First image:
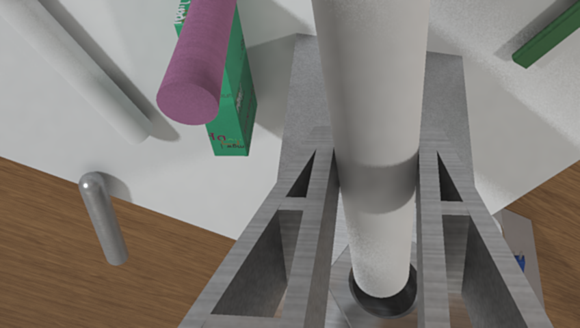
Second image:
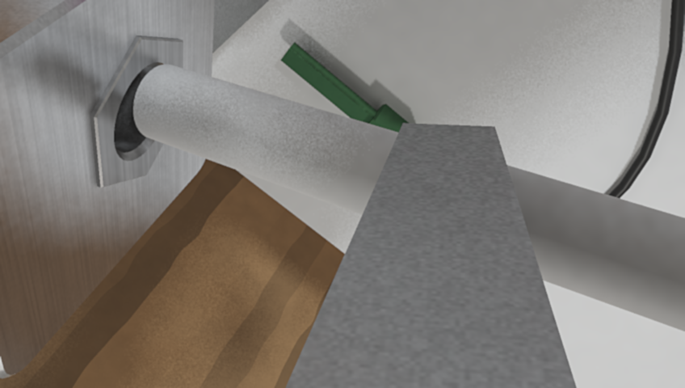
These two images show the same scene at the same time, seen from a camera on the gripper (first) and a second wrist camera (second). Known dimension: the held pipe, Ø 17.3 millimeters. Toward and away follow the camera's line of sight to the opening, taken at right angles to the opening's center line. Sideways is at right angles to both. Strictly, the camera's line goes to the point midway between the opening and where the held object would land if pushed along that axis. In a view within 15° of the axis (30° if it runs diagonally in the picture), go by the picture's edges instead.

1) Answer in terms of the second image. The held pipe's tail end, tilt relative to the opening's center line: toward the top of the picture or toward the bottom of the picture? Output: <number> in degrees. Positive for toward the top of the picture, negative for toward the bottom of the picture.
2
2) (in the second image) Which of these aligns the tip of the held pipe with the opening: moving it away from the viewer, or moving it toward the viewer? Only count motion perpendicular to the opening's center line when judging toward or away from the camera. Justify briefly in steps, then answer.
The second image: tip at (161, 102), opening at (144, 112)
The first image: tip at (381, 270), opening at (385, 283)
Let g be the gap along the axis, d the offset away from the second image's camera, and s the offset downward in the second image
s ≈ -3.5 mm
In the second image it looks 2.7 mm out along the axis: 0.9 g + 0.44 d = 2.7
In the first image it looks 3.1 mm out along the axis: 0.5 g + 0.81 d - 0.31 s = 3.1
Solving: g = 2.6 mm, d = 0.9 mm
So: toward
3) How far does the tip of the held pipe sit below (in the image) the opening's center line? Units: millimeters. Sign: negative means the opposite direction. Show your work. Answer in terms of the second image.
Tip at (161, 102), opening at (144, 112)
Gap along the axis ≈ 2.5 mm
Pushed straight in, it lands at (151, 98)
Its miss has a component of 15.7 px toward the top of the picture
Scale that way ≈ 4.43 px/mm
Offset = 15.7 / 4.43 = 3.5 mm
So: -3.5
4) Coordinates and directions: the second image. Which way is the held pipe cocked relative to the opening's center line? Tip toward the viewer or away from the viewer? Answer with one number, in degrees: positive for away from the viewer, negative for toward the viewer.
16
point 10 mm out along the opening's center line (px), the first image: (392, 268)
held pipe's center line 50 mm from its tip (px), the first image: (378, 204)
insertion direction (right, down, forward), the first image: [-0.10, 0.60, 0.79]
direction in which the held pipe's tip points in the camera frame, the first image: [0.14, 0.47, 0.87]
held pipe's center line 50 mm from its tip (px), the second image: (349, 164)
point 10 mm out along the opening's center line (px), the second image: (183, 127)
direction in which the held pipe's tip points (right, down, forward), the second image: [-0.85, -0.30, 0.44]
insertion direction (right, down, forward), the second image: [-0.91, -0.36, 0.18]
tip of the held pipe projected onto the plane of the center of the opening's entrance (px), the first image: (379, 274)
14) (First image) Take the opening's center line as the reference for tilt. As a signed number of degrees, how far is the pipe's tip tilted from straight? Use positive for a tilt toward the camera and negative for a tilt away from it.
-14°
